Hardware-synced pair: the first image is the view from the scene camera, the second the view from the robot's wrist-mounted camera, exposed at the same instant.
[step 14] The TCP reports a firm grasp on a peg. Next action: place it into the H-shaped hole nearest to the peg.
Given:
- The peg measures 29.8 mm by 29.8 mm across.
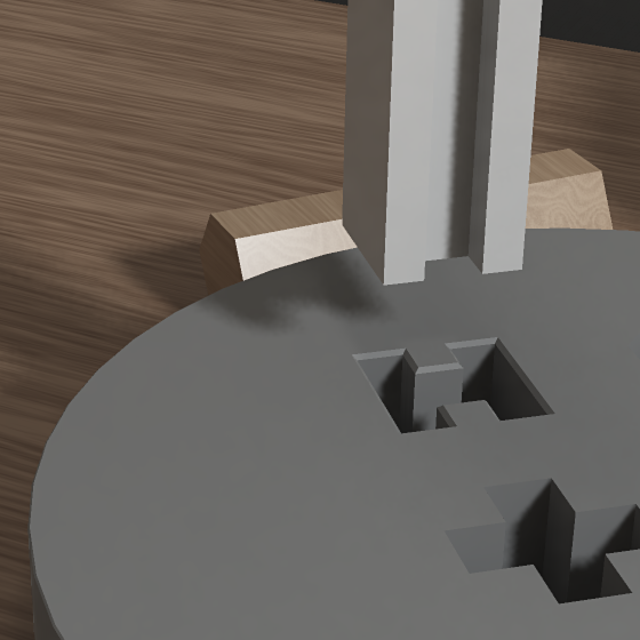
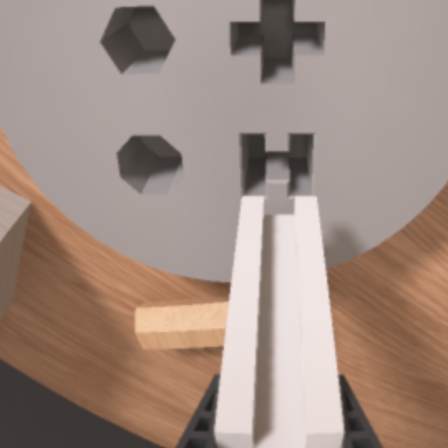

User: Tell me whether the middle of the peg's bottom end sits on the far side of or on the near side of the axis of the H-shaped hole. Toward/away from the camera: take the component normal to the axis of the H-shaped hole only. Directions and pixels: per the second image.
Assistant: Far side
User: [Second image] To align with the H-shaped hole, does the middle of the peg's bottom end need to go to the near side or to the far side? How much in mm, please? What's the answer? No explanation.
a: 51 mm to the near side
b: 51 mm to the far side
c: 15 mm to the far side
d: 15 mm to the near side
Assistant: d
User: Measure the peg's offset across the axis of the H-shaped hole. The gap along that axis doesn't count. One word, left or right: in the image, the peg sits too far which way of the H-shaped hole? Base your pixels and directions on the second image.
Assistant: right
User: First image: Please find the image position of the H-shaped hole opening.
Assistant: (450, 383)
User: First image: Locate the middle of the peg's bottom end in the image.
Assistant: (429, 246)
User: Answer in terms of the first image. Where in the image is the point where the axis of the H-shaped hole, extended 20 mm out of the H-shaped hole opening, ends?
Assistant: (455, 299)
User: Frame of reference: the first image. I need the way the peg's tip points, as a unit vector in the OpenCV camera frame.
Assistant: [0.01, 0.88, 0.47]
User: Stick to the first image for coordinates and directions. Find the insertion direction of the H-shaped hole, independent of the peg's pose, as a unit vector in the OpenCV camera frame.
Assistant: [0.01, 0.88, 0.48]
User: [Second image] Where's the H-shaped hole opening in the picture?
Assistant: (277, 167)
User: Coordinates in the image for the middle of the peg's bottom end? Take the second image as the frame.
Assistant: (279, 226)
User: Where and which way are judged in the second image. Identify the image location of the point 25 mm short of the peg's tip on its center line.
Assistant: (279, 265)
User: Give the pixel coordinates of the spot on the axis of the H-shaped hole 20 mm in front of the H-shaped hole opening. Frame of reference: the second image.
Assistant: (277, 190)
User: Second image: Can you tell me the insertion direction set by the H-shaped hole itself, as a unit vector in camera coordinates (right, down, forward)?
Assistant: [0.00, -0.37, 0.93]
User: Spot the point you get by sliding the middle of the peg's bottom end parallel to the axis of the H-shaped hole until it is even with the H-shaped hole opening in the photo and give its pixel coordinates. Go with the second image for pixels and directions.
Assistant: (279, 195)
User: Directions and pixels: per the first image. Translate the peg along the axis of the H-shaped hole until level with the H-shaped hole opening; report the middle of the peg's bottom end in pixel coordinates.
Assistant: (424, 350)
